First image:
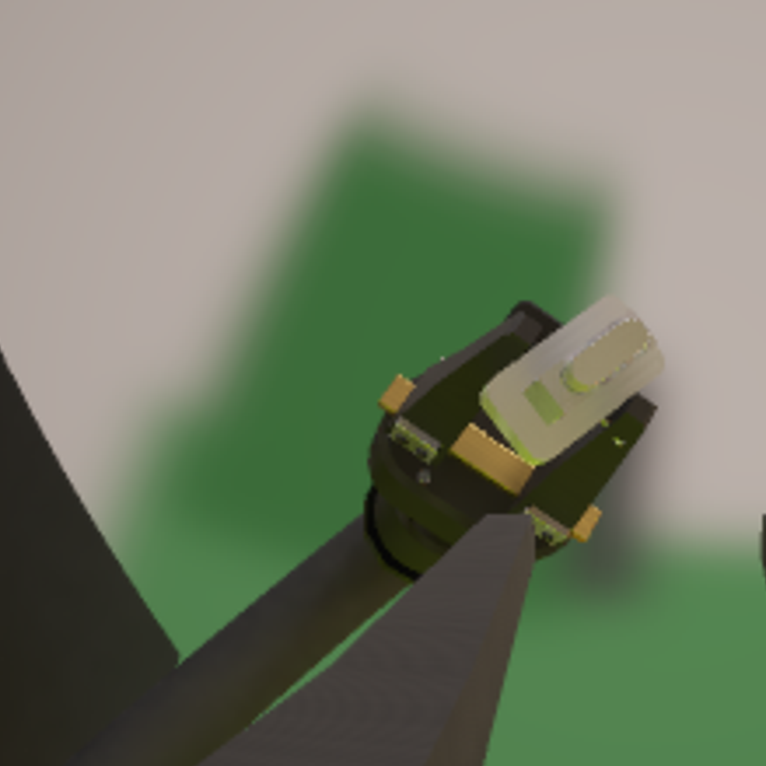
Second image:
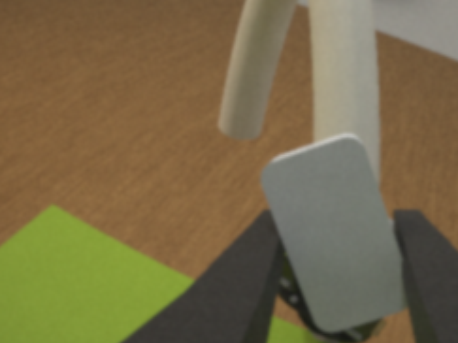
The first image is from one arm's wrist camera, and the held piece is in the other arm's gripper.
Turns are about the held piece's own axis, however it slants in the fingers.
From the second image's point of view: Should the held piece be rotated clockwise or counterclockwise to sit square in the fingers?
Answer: clockwise
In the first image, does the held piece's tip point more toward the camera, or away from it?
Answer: toward
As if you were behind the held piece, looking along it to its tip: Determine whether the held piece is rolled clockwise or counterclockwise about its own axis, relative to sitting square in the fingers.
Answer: counterclockwise
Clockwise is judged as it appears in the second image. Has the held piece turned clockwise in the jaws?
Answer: no
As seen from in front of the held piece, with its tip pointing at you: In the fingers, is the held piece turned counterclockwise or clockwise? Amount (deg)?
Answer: 19 deg clockwise
